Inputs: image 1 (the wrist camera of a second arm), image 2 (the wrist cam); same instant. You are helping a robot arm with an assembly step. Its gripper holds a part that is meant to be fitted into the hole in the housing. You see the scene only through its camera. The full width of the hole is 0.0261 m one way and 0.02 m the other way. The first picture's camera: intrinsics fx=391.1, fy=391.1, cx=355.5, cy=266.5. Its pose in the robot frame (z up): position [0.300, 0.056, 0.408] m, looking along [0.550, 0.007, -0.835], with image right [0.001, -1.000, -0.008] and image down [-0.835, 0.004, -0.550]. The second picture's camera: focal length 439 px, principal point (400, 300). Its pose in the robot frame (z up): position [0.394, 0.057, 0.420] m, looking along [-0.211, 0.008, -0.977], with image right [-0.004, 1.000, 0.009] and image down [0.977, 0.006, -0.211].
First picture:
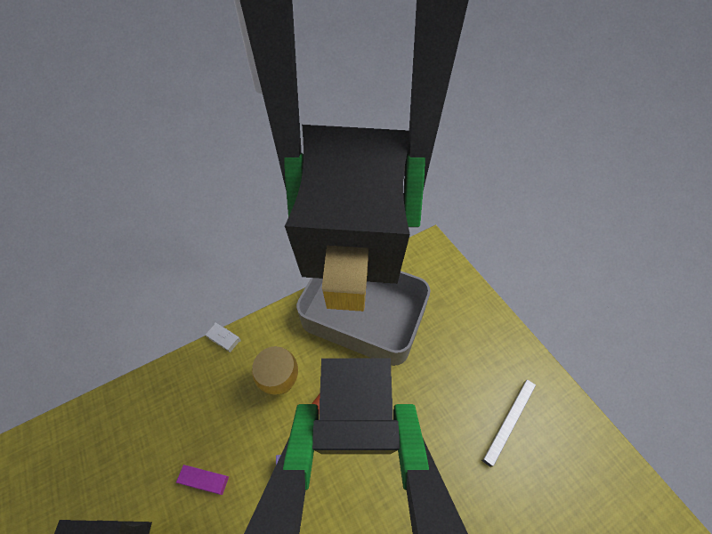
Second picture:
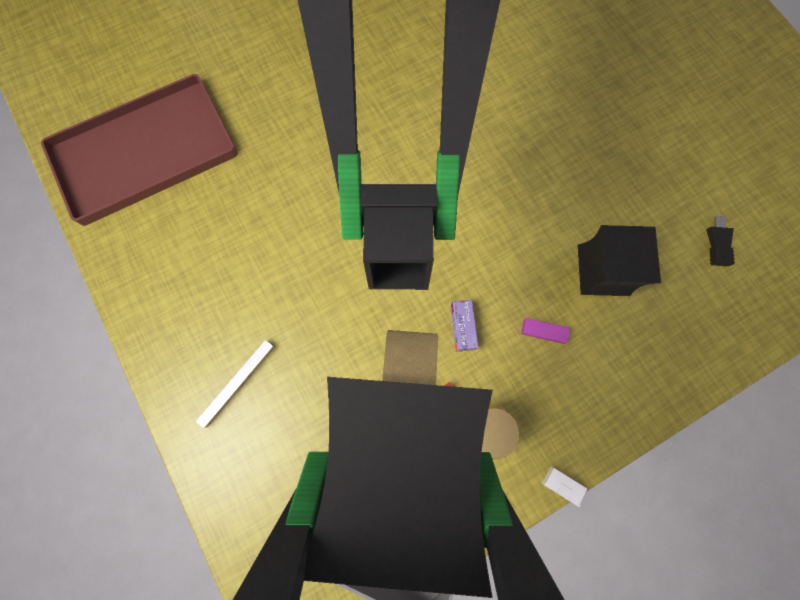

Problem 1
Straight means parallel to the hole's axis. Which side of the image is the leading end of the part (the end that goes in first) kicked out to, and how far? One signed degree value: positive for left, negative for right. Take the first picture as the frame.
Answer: 4°
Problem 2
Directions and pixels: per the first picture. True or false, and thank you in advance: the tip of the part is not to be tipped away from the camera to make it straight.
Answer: True
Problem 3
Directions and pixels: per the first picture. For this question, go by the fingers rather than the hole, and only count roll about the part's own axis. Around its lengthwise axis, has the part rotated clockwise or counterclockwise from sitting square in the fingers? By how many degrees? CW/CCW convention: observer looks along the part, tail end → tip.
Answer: 0°
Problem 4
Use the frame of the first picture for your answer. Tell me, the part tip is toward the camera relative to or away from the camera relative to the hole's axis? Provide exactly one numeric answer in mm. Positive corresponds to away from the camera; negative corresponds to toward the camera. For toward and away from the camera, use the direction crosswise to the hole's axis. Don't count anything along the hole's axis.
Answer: -4
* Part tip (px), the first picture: (344, 301)
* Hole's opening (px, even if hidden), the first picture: (356, 368)
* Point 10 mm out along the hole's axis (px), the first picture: (356, 343)
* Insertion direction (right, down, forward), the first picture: [0.00, 0.89, -0.46]
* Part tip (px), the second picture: (411, 341)
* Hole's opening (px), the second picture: (398, 276)
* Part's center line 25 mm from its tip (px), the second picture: (406, 414)
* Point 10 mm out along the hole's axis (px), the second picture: (398, 301)
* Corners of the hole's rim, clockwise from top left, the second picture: (369, 262), (427, 262), (423, 287), (373, 287)
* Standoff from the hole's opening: 26 mm
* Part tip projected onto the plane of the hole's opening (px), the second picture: (411, 272)
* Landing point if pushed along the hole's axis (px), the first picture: (343, 365)
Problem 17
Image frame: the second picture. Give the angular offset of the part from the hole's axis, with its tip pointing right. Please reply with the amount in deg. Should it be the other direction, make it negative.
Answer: 4
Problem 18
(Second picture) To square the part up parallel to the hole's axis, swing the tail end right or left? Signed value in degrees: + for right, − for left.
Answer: 4
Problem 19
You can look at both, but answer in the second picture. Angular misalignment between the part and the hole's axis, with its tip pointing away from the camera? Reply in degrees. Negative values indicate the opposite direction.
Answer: 4
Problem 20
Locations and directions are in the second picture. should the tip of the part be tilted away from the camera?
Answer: no
